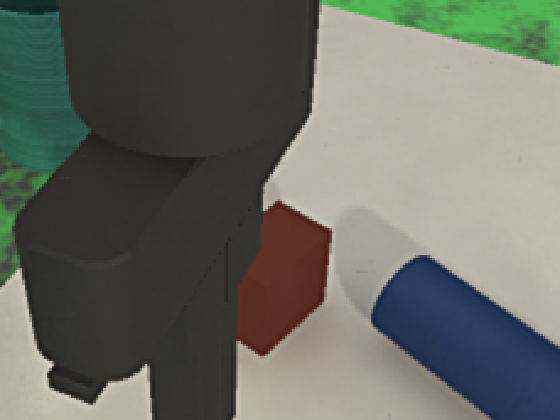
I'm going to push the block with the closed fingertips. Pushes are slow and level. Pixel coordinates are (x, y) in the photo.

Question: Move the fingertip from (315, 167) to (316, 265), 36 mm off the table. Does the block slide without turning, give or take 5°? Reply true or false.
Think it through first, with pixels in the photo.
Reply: In the photo, it goes mostly down.
The center of mass is at (270, 278). Projected to the push's height, it's at (271, 256).
The push's line passes right of the center of mass.
Pushing down, right of the center of mass, turns it clockwise.
Answer: false
